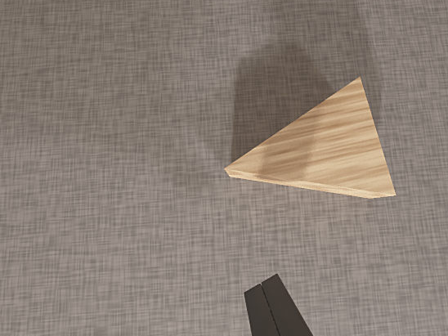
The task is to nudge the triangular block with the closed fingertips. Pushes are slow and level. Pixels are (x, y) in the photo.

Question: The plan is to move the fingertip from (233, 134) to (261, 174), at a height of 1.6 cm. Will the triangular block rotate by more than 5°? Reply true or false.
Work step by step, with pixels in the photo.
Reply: In the photo, it goes mostly down.
The center of mass is at (320, 151).
The push's line passes left of the center of mass.
Pushing down, left of the center of mass, turns it counterclockwise.
Answer: true
